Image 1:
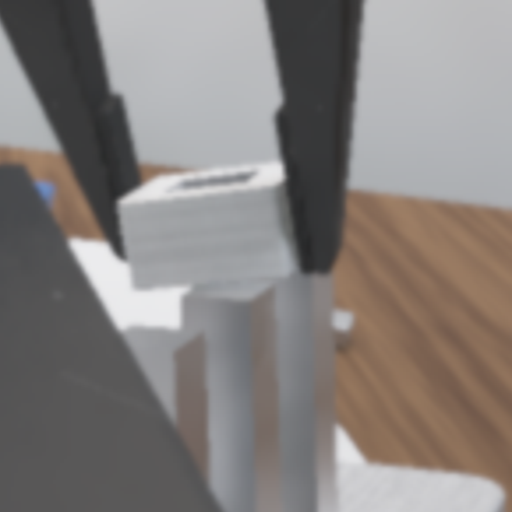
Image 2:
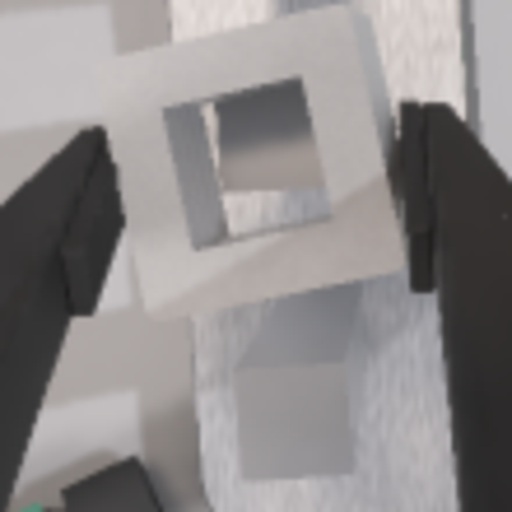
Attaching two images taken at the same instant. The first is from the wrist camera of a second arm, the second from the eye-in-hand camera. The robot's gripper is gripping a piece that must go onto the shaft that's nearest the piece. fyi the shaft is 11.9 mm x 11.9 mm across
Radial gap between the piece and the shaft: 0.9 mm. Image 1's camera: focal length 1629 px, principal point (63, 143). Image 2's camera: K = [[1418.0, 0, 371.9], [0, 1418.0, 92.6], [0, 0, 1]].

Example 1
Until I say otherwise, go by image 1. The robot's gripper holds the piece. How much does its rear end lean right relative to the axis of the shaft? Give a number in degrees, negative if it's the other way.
-7
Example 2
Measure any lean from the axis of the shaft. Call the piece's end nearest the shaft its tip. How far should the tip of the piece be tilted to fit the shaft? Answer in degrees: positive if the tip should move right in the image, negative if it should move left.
-7°
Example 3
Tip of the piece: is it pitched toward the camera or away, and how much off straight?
Toward, 2°
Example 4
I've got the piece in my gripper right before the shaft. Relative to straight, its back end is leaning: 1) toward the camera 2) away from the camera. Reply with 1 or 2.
2
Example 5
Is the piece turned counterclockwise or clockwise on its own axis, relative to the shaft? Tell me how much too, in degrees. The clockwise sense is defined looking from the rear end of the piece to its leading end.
counterclockwise, 9°
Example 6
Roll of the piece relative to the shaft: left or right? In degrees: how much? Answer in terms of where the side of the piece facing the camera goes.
right, 9°
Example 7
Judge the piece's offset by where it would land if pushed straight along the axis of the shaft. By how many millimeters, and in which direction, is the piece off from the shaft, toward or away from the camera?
2.4 mm toward the camera
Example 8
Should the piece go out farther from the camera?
Yes
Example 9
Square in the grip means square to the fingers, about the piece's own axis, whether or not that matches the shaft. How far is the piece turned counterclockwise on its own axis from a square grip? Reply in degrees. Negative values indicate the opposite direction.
9
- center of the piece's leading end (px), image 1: (226, 267)
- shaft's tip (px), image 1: (227, 289)
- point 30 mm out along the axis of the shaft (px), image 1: (221, 105)
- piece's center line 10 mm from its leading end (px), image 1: (216, 206)
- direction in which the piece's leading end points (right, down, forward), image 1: [0.16, 0.98, 0.09]
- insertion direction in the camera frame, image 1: [0.05, 0.99, 0.14]
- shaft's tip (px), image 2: (272, 134)
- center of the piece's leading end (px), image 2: (279, 156)
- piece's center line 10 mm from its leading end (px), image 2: (257, 161)
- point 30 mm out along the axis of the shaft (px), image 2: (241, 141)
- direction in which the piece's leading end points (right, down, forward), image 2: [0.15, -0.01, 0.99]
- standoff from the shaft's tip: 4.2 mm
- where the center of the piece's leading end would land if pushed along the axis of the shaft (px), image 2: (282, 154)
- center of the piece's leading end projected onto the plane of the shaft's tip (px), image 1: (227, 292)
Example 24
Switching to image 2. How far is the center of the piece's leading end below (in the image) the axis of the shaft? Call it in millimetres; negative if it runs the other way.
2.2
